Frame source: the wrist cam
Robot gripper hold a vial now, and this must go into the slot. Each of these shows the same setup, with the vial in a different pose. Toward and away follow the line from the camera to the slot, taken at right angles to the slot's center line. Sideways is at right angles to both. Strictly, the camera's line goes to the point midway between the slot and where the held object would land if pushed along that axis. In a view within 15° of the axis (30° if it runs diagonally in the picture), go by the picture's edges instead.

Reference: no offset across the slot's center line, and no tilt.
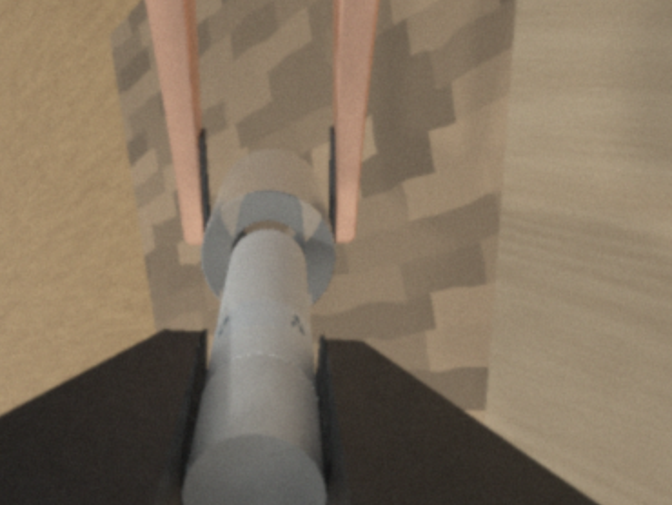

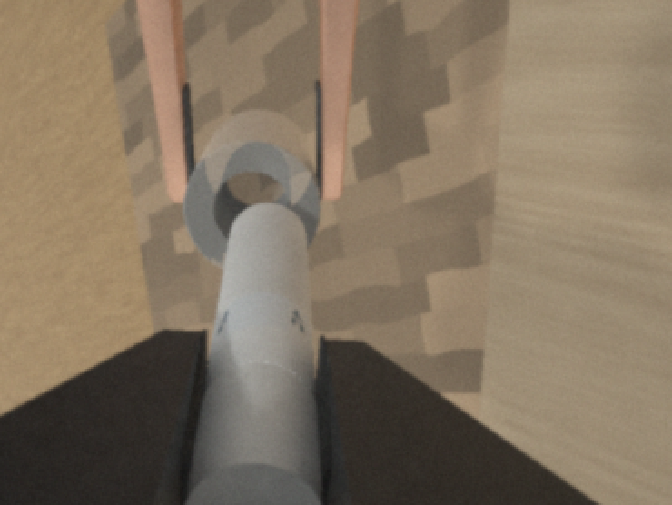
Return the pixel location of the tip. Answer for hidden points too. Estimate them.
(268, 238)
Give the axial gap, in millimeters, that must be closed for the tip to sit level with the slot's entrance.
Can't tell exactly when looking along the axis: roughly 4 to 26 mm. A look from the side would settle it.

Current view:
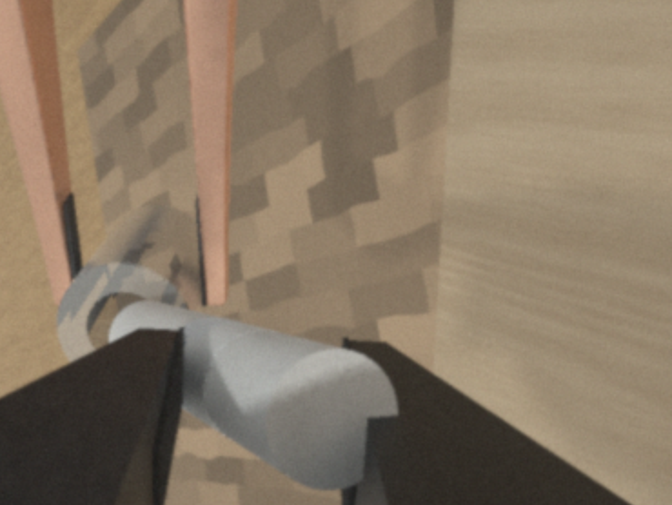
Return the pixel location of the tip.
(146, 338)
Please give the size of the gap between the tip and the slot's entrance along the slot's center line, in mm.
8 mm

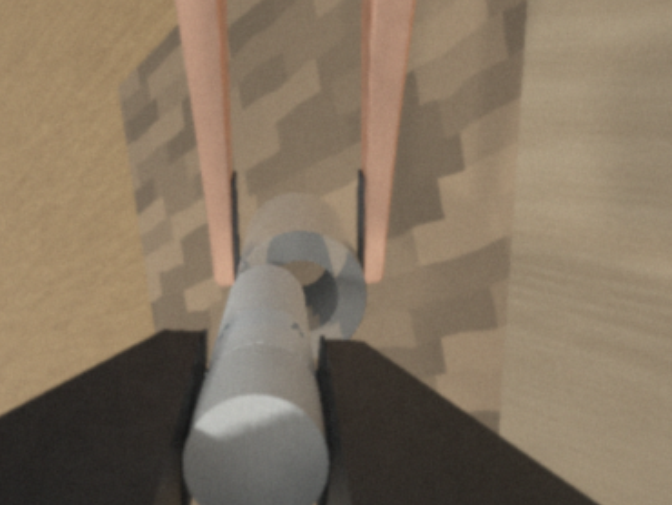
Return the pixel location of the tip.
(266, 300)
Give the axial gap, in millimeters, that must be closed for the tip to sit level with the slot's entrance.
Can't tell exactly when looking along the axis: roughly 5 to 27 mm. A look from the side would settle it.

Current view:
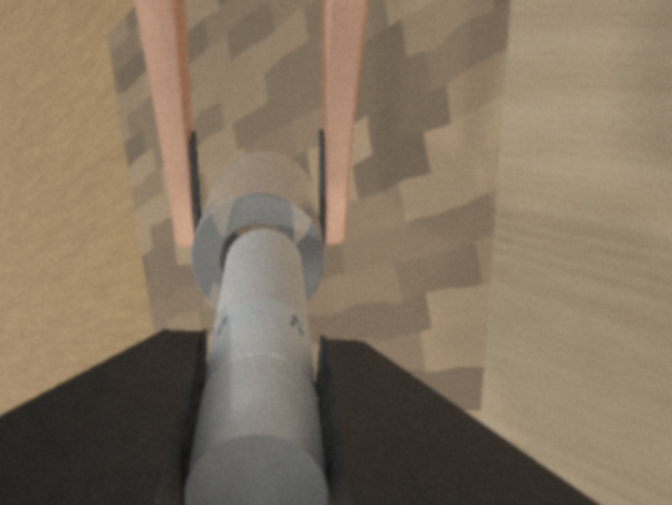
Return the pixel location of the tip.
(263, 265)
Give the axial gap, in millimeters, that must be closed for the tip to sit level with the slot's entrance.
Can't tell exactly when looking along the axis: roughly 5 to 28 mm. A look from the side would settle it.

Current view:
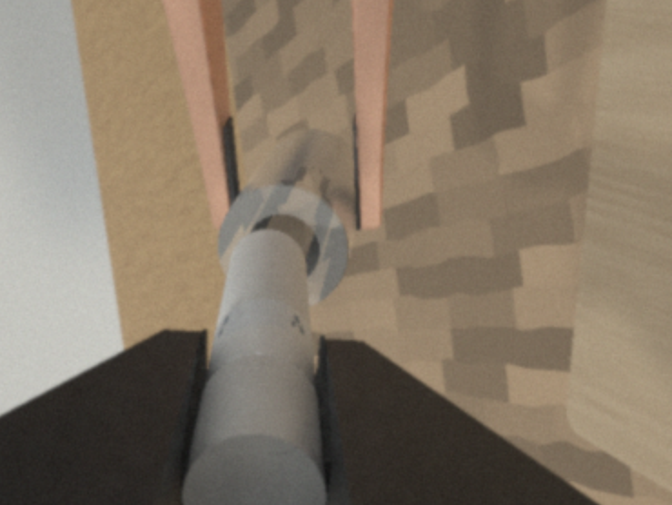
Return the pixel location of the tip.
(267, 265)
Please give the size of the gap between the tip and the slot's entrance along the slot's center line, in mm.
12 mm

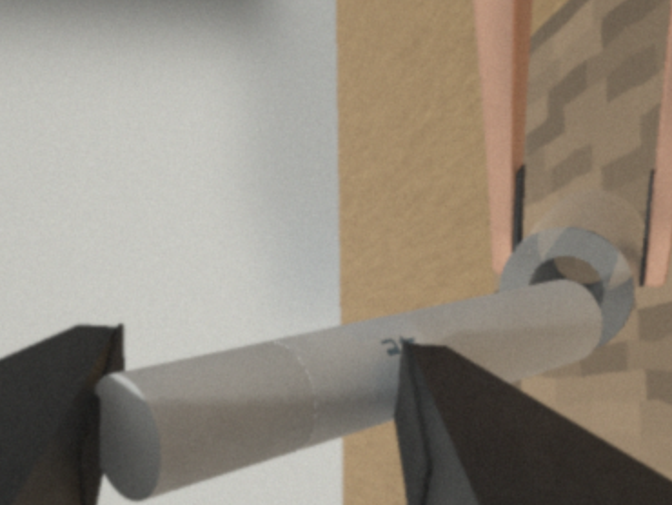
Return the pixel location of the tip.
(567, 320)
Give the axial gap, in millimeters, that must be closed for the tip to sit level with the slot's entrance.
Can't tell exactly when looking along the axis: roughly 28 to 52 mm. A look from the side would settle it.

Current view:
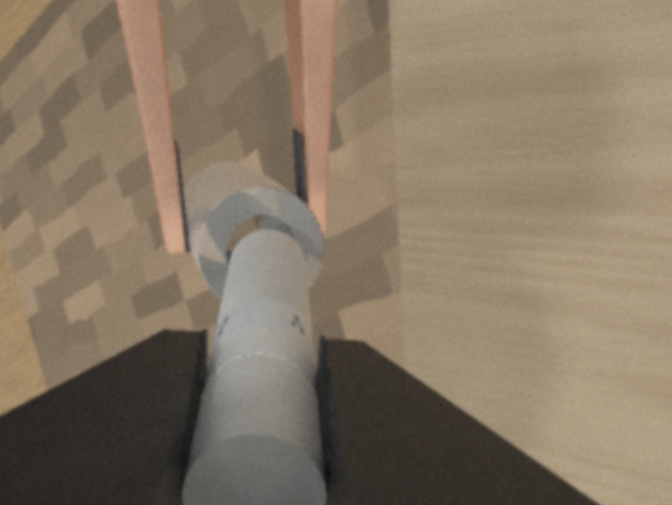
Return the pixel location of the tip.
(267, 265)
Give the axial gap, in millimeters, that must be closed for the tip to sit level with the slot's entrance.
Can't tell exactly when looking along the axis: roughly 16 to 39 mm. A look from the side would settle it.
